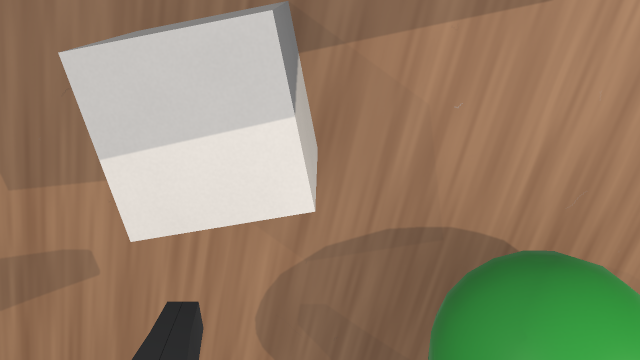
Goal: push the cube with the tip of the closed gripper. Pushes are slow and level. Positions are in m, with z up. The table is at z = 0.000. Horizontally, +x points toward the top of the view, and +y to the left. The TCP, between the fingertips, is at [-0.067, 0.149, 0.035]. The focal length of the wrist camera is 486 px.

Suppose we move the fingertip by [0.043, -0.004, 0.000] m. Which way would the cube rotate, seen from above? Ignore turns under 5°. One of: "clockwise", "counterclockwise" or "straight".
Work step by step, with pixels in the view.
The push goes from [186, 311] to [185, 156].
In the view, it goes mostly up.
The center of mass is at [216, 111]. Projected to the push's height, it's at [203, 125].
The push's line passes left of the center of mass.
Pushing up, left of the center of mass, turns it clockwise.
Answer: clockwise

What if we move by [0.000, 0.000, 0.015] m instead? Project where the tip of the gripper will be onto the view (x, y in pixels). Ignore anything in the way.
[170, 351]

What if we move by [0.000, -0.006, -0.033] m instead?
[232, 247]

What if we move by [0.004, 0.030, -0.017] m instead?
[98, 264]
